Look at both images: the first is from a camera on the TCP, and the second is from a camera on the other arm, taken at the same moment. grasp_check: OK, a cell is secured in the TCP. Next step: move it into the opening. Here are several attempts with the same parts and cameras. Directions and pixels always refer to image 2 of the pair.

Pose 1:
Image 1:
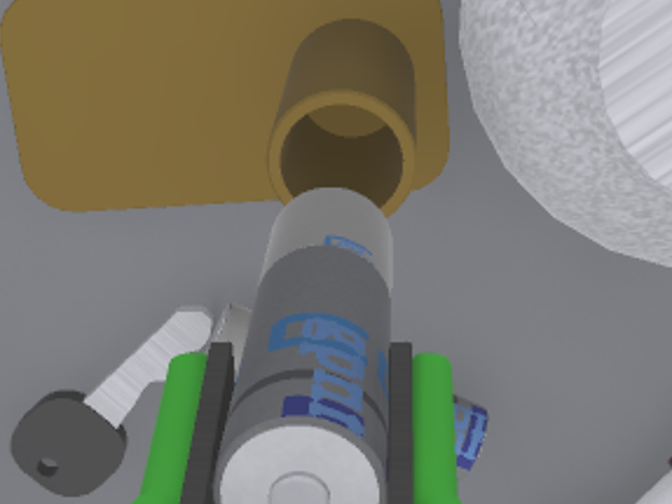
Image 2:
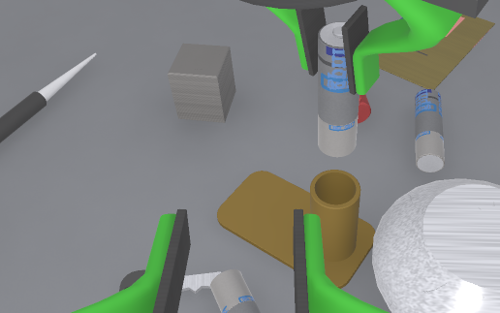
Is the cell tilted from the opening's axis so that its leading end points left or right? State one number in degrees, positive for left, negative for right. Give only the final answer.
0
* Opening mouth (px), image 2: (335, 188)
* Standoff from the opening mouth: 26.5 mm

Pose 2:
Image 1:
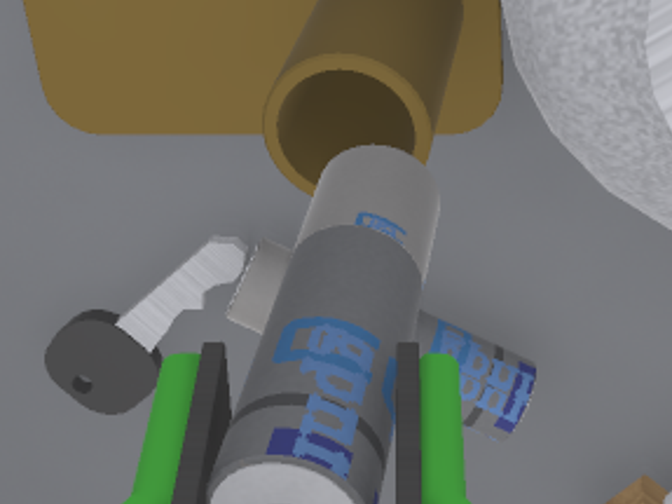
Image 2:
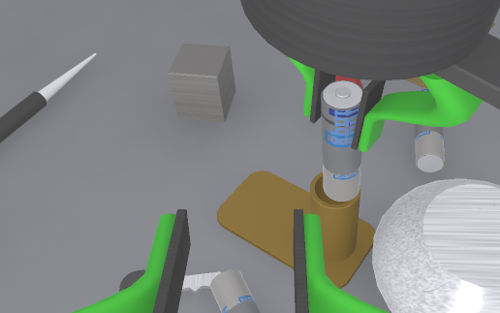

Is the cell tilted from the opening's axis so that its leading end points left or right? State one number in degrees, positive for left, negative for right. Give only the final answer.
-1
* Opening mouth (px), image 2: (335, 188)
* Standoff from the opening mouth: 8.1 mm

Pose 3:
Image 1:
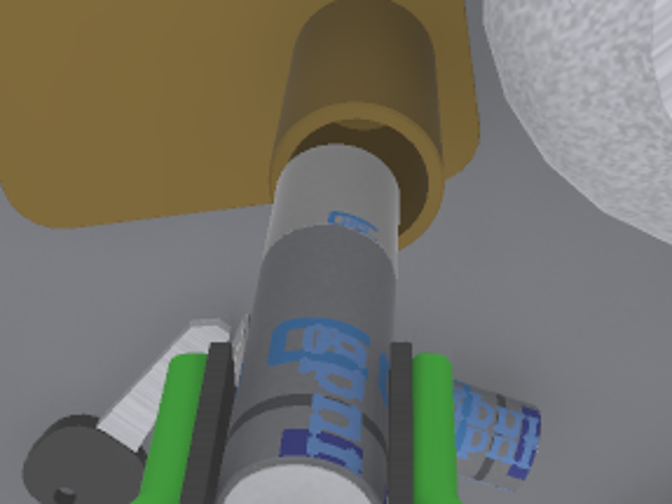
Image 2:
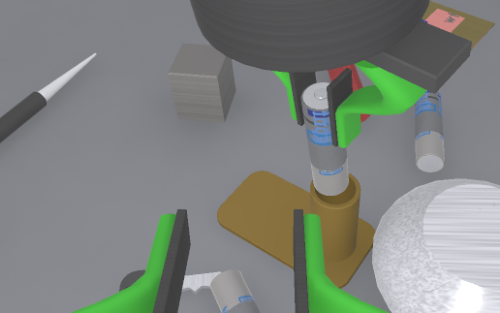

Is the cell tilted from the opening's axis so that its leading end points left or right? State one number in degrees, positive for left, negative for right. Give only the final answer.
-5
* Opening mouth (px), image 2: (335, 188)
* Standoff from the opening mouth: 2.5 mm

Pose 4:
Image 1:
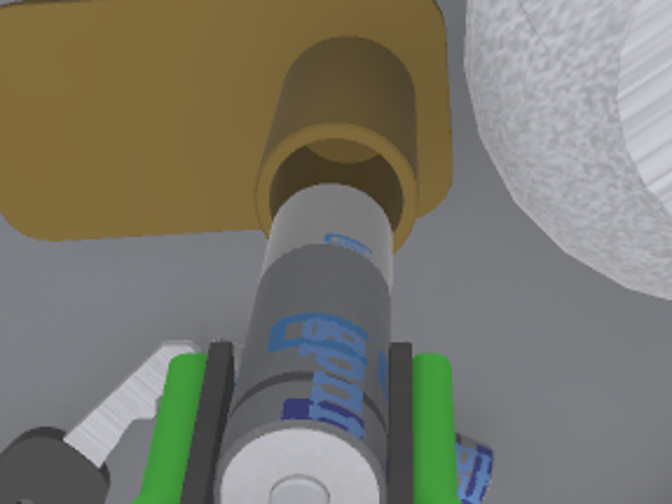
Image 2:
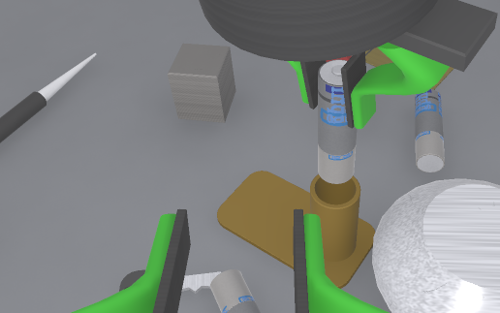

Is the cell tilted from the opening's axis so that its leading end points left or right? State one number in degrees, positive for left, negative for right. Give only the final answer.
0
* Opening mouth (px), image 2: (335, 188)
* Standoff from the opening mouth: 11.1 mm
